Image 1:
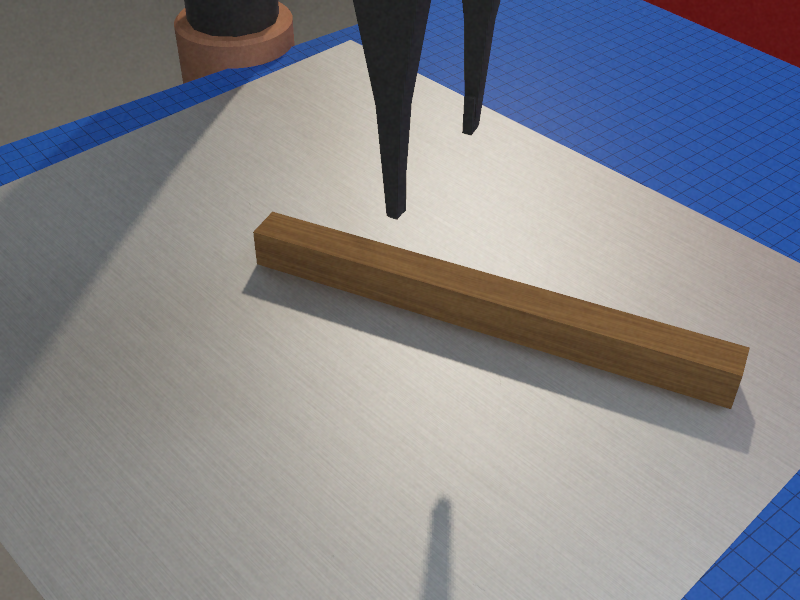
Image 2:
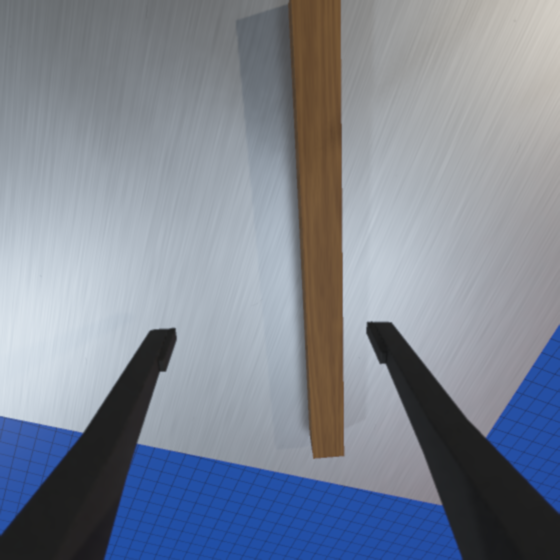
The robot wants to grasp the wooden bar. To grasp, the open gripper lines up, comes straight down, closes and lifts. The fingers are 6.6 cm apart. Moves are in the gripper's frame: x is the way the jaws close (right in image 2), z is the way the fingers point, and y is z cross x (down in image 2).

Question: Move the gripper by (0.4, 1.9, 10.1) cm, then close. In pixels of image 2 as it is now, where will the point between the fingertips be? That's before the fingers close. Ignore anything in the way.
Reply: (275, 269)

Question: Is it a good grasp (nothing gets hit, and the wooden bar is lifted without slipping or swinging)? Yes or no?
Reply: No
